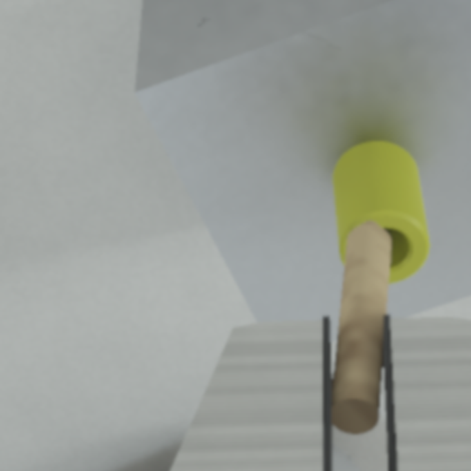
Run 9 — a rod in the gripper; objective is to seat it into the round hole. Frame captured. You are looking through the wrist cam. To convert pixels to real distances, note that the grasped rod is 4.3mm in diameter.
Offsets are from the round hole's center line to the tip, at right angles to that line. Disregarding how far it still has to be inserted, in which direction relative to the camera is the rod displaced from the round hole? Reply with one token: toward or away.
toward
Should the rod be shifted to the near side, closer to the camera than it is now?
No
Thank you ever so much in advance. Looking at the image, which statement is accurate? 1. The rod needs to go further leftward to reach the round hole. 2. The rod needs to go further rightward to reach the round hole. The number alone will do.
2
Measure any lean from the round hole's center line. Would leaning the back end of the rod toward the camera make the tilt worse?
No
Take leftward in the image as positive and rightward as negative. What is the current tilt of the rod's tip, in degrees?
-7°
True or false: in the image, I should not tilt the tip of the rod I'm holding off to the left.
False
